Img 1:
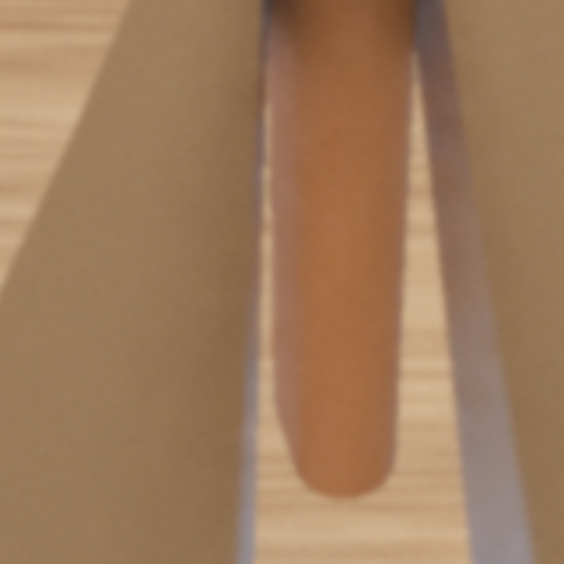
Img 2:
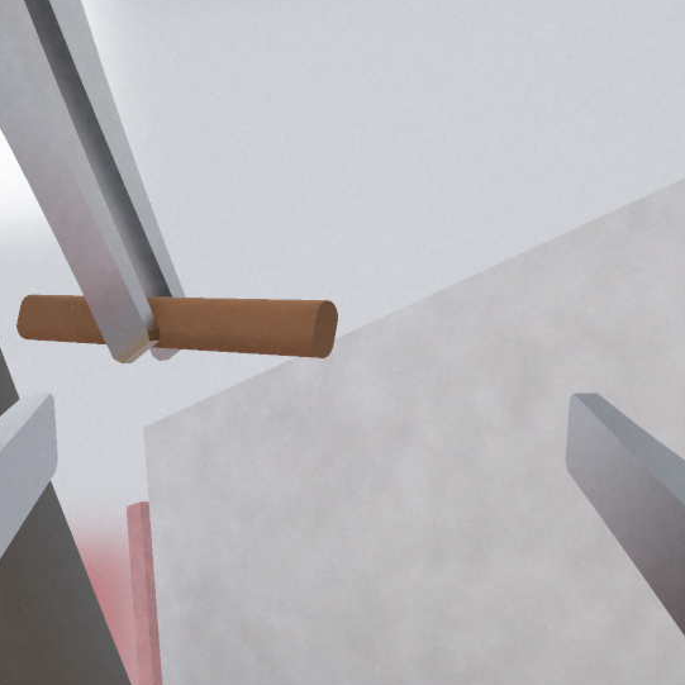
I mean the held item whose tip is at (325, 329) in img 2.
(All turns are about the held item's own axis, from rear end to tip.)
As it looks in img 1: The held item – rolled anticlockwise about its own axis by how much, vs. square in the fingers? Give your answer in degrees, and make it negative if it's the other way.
+16.4
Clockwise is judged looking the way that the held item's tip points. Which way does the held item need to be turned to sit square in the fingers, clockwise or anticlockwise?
Clockwise
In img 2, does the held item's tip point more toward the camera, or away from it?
Toward
